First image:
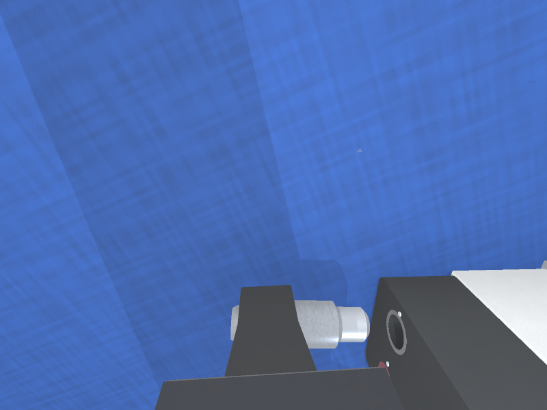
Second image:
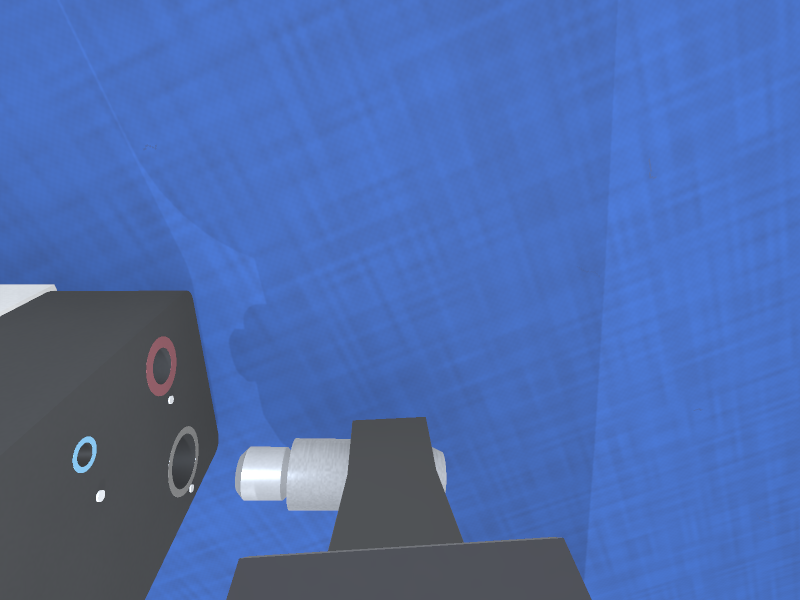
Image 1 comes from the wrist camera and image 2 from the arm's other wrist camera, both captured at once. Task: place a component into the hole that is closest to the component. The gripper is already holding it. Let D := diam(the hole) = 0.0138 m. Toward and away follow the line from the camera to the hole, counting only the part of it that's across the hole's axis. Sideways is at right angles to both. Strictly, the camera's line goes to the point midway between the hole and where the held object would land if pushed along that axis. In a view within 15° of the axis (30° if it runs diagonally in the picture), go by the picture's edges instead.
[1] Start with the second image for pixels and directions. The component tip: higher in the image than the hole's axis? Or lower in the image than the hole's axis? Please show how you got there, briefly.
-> Tip at (240, 472), hole at (184, 460)
Gap along the axis ≈ 13.9 mm
Pushed straight in, it lands at (187, 474)
Its miss has a component of 13.9 px down in the image
Scale that way ≈ 4.07 px/mm
Offset = 13.9 / 4.07 = 3.4 mm
Final answer: lower
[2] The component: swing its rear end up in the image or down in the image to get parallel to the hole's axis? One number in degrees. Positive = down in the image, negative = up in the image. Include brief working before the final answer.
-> Tip at (240, 472)
50 mm back along its center line: (423, 474)
If it were straight, that would be at (424, 467)
The difference has a component of 6.8 px down in the image
At about 3.87 px/mm, that's 6.8 / 3.87 = 1.8 mm
Its rear end leans asin(1.8 / 50) = 2° that way, so its tip points up in the image
Final answer: -2
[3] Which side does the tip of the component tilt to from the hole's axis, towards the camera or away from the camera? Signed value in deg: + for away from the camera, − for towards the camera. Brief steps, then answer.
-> If it were straight, the component would be seen about 74° from end-on
It's seen about 76° from end-on
Its rear end leans 76 - 74 = 2° away from the camera, so its tip points towards the camera
Final answer: -2
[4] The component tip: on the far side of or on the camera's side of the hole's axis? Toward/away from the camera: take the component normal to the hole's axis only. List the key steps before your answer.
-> The second image: tip at (240, 472), hole at (184, 460)
The first image: tip at (365, 324), hole at (395, 331)
Let g be the gap along the axis, d the offset away from the second image's camera, and s the offset downward in the second image
s ≈ 3.4 mm
In the second image it looks 14.1 mm out along the axis: 0.92 g + 0.38 d - 0.01 s = 14.1
In the first image it looks -3.3 mm across the axis (down is positive): -1.0 d + 0.02 s = -3.3
Solving: g = 14.0 mm, d = 3.4 mm
Final answer: far side
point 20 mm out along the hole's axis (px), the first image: (349, 333)
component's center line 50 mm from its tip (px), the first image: (245, 323)
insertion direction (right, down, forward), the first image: [1.00, -0.01, 0.06]
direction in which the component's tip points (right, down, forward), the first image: [1.00, 0.04, 0.08]
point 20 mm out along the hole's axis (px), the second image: (261, 458)
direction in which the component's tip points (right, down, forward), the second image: [-1.00, -0.04, -0.07]
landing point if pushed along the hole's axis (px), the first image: (397, 323)
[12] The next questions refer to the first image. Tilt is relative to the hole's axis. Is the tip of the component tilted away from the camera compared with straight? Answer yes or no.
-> yes
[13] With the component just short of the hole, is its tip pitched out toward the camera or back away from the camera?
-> Back away from the camera
